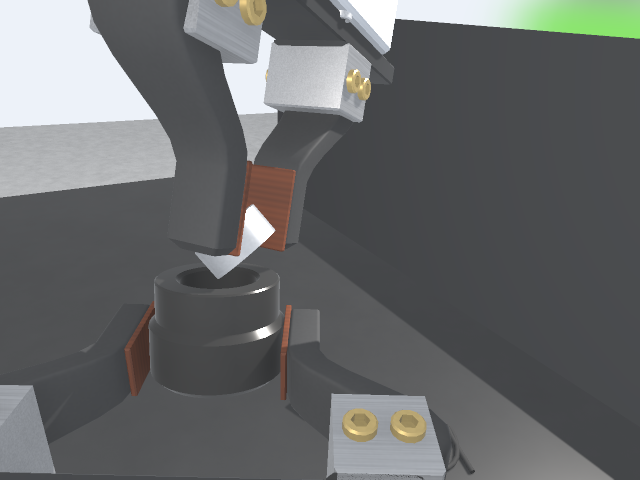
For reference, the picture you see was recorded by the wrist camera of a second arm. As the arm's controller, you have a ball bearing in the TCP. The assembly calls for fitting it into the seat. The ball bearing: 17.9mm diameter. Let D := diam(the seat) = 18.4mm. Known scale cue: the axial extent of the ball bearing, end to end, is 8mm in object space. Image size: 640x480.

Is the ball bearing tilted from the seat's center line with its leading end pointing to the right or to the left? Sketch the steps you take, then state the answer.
Leading end at (246, 254)
10 mm back along its center line: (218, 222)
If it were straight, that would be at (246, 212)
The difference has a component of 28.1 px to the left
At about 4.32 px/mm, that's 28.1 / 4.32 = 6.5 mm
Its back end leans asin(6.5 / 10) = 41° that way, so its leading end points to the right
Answer: Right
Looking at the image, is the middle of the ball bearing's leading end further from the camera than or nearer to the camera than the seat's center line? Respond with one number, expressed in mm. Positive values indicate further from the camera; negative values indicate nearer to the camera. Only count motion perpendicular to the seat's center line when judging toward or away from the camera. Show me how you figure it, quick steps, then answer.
Leading end at (246, 254), seat at (218, 276)
Gap along the axis ≈ 6.0 mm
Pushed straight in, it lands at (246, 278)
Its miss has a component of 2.5 px nearer to the camera
Scale that way ≈ 1.15 px/mm
Offset = 2.5 / 1.15 = 2.2 mm
Answer: -2.2
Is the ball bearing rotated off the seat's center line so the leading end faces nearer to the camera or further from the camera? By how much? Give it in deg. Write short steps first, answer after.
If it were straight, the ball bearing would be seen about 77° from end-on
It's seen about 87° from end-on
Its back end leans 87 - 77 = 10° further from the camera, so its leading end points nearer to the camera
Answer: Nearer, 10°
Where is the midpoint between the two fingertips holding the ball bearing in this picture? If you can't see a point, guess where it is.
(238, 248)
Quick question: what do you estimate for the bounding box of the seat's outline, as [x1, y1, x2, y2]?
[179, 266, 256, 287]
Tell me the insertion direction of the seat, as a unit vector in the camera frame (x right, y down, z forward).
[-0.04, 0.98, 0.20]
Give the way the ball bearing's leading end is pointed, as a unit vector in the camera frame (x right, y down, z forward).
[0.64, 0.76, 0.13]
